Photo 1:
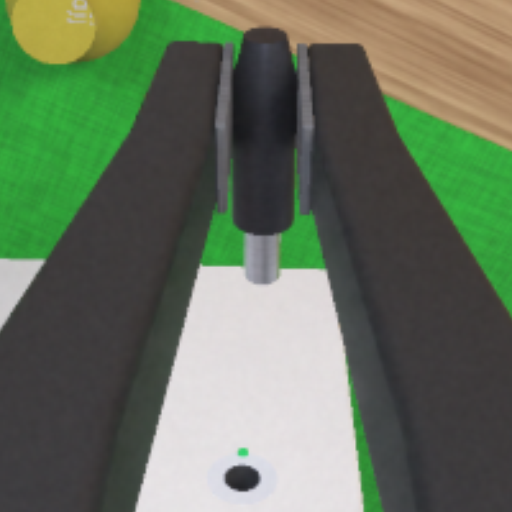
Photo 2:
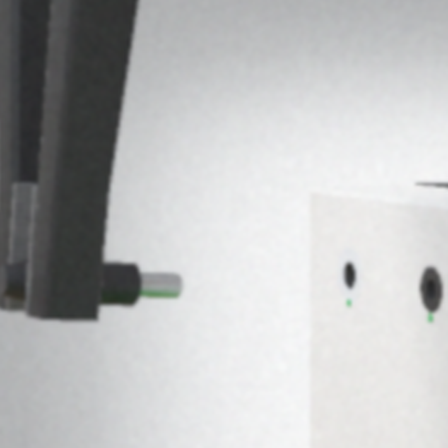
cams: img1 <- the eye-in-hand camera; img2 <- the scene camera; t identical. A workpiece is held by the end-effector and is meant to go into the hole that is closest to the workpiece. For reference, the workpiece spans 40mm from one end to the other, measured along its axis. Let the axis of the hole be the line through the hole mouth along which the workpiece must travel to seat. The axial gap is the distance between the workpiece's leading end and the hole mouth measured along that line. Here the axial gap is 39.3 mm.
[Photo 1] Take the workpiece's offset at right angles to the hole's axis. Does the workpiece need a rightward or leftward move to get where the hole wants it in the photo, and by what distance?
Leftward, 2.1 mm
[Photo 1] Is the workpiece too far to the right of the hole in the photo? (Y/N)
Y
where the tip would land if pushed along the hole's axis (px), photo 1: (254, 474)
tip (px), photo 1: (262, 278)
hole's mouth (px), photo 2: (349, 275)
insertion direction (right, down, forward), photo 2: [0.89, -0.02, 0.45]
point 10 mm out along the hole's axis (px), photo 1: (243, 431)
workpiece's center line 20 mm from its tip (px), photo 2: (93, 283)
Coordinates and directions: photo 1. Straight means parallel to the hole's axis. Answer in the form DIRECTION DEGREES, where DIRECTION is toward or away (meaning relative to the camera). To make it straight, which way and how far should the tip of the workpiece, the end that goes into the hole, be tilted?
toward 4
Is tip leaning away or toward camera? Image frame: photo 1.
away
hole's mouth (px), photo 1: (242, 478)
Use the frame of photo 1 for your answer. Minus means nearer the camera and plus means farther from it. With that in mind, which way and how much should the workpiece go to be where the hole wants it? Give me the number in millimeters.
-1.0 mm
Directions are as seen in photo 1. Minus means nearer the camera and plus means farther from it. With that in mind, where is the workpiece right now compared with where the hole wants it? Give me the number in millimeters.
+1.0 mm
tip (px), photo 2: (180, 285)
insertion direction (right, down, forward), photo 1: [-0.03, 0.92, 0.40]
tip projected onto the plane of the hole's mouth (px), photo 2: (345, 278)
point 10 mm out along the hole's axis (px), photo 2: (308, 277)
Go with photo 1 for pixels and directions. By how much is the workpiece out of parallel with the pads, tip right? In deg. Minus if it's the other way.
0
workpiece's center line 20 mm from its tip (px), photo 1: (263, 166)
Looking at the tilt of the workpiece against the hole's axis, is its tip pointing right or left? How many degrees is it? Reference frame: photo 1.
1° right
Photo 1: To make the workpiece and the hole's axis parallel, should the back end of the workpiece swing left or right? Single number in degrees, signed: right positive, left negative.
1
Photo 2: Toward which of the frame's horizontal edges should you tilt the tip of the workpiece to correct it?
Toward the top edge
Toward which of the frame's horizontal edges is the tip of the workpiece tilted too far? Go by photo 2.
Toward the bottom edge
